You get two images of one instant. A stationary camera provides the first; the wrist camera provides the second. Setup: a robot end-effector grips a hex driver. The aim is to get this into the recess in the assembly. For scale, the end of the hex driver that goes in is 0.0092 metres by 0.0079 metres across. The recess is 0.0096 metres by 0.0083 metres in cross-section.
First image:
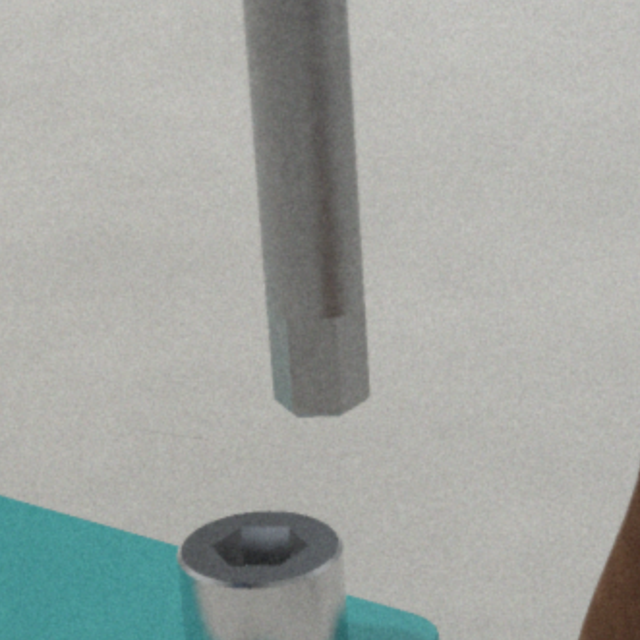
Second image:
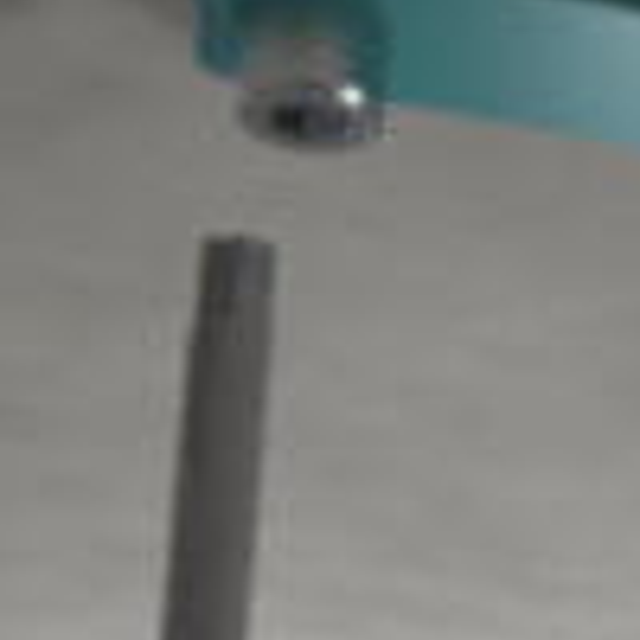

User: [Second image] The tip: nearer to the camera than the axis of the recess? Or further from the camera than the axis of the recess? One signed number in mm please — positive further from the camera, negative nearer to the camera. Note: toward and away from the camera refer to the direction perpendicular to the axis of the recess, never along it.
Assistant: +3.5
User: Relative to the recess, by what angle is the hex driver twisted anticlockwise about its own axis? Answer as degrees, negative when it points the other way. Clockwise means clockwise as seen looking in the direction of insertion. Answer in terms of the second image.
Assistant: 0
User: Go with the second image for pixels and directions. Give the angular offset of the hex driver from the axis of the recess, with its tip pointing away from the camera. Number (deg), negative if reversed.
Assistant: -1
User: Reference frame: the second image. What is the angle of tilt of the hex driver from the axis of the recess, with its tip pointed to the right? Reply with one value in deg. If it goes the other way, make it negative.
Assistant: -1
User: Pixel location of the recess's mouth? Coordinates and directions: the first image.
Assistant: (259, 546)
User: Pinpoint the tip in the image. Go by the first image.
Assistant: (322, 402)
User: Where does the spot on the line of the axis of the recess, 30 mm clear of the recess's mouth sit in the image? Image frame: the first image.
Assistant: (237, 256)
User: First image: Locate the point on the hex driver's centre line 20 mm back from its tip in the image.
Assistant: (308, 199)
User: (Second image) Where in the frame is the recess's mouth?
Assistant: (308, 122)
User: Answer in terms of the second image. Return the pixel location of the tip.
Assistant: (239, 248)
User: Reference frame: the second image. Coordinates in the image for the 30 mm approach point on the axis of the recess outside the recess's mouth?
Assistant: (282, 370)
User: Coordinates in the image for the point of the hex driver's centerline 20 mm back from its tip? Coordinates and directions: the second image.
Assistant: (223, 419)
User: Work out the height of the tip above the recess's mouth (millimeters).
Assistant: 15.0
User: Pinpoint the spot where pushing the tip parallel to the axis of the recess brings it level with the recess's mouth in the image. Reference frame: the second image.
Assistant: (252, 130)
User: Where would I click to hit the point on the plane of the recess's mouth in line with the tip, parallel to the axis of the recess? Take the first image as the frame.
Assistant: (330, 543)
